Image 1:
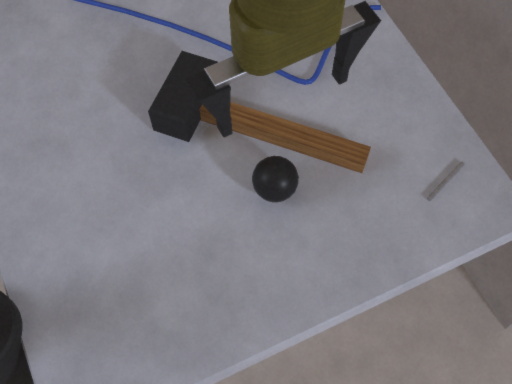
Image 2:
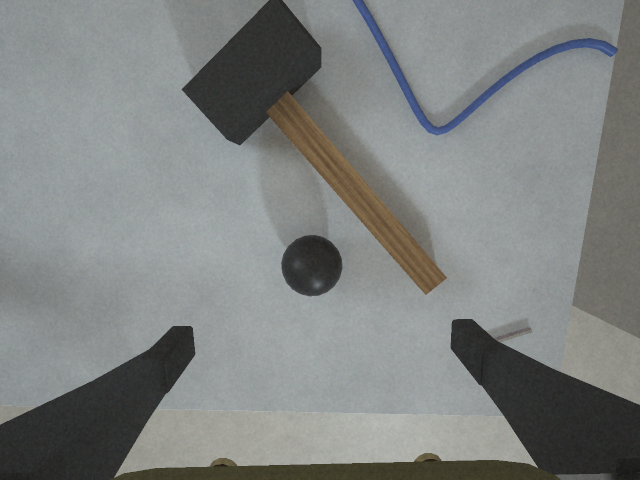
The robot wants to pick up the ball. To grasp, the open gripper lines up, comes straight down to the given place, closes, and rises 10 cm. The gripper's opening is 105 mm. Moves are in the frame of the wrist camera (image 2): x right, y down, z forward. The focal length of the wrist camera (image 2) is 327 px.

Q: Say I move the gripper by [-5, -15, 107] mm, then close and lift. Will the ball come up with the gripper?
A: No

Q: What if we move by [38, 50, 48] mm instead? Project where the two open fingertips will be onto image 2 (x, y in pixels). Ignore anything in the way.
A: [296, 405] and [484, 400]

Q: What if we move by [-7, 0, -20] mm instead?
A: [151, 358] and [452, 351]

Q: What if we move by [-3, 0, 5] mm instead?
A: [191, 337] and [439, 331]

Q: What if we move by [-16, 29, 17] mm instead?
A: [173, 391] and [400, 385]

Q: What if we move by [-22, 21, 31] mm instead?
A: [175, 363] and [383, 358]

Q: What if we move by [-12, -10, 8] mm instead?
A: [172, 313] and [414, 307]

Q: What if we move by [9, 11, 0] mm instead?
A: [215, 367] and [472, 361]
